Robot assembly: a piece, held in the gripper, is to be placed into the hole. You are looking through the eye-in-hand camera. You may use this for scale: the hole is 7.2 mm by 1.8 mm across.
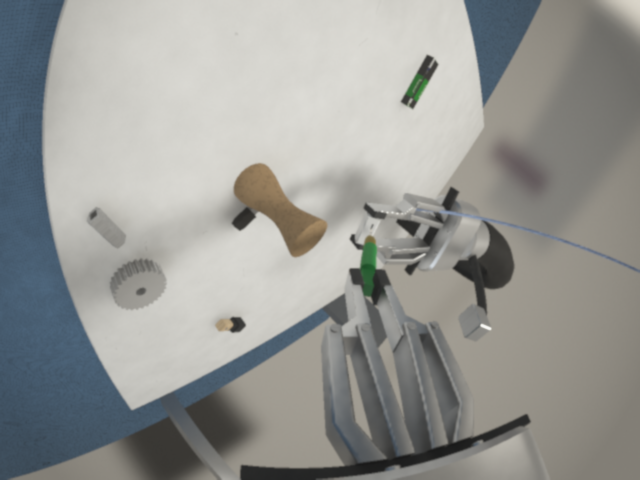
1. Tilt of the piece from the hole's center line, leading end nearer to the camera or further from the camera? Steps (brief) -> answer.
If it were straight, the piece would be seen about 28° from end-on
It's seen about 24° from end-on
Its back end leans 28 - 24 = 4° nearer to the camera, so its leading end points further from the camera
So: further
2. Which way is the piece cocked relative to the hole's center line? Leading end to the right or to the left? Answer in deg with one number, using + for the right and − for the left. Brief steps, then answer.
Leading end at (370, 231)
50 mm back along its center line: (368, 258)
If it were straight, that would be at (377, 261)
The difference has a component of 7.8 px to the left
At about 1.29 px/mm, that's 7.8 / 1.29 = 6.0 mm
Its back end leans asin(6.0 / 50) = 7° that way, so its leading end points to the right
So: 7
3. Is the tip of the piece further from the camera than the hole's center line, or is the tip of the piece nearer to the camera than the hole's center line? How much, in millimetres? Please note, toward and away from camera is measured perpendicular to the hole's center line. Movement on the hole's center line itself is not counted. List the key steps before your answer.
Leading end at (370, 231), hole at (371, 227)
Gap along the axis ≈ 2.3 mm
Pushed straight in, it lands at (370, 230)
Its miss has a component of 2.6 px further from the camera
Scale that way ≈ 0.94 px/mm
Offset = 2.6 / 0.94 = 2.8 mm
So: further, 2.8 mm
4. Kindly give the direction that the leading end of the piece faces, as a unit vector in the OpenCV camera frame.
[0.21, -0.44, 0.87]
